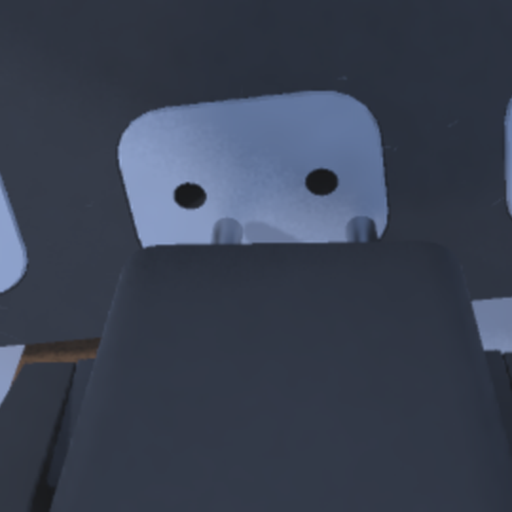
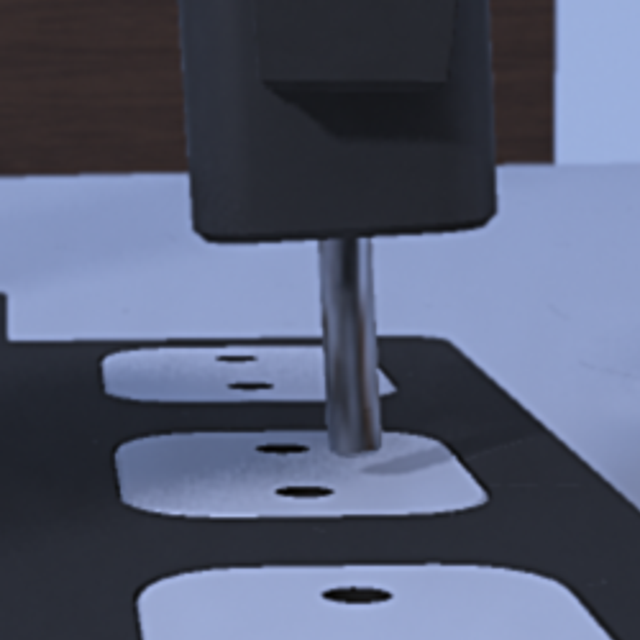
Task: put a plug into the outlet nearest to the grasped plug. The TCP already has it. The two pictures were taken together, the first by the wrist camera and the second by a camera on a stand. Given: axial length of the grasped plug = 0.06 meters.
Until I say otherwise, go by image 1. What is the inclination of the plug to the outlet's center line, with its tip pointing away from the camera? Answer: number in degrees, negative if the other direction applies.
3
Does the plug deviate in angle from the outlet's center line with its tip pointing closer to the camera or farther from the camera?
Farther
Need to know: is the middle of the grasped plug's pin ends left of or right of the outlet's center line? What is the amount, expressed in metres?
0.0057 m right
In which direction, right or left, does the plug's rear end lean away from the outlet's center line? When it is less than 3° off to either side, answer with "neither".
neither
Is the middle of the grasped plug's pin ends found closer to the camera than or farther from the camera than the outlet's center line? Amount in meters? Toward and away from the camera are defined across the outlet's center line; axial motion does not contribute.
0.0049 m farther
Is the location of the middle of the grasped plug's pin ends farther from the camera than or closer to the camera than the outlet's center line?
Farther
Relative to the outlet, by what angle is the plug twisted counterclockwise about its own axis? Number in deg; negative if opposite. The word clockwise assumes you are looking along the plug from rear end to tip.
-6
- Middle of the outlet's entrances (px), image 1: [255, 189]
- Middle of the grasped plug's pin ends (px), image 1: [294, 227]
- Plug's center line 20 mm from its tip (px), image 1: [292, 324]
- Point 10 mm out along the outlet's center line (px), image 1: [252, 234]
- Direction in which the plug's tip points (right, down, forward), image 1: [0.01, -0.41, 0.91]
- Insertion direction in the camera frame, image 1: [0.00, -0.46, 0.89]
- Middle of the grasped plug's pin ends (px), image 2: [353, 431]
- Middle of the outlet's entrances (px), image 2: [292, 469]
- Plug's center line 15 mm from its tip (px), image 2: [344, 259]
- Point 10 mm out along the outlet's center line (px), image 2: [292, 352]
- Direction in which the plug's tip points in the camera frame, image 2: [0.06, 0.99, 0.15]
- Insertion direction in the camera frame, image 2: [0.01, 0.99, 0.14]
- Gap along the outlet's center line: 0.0023 m
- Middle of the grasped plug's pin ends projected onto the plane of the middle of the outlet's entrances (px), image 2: [353, 457]
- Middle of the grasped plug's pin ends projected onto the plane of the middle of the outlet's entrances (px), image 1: [294, 217]
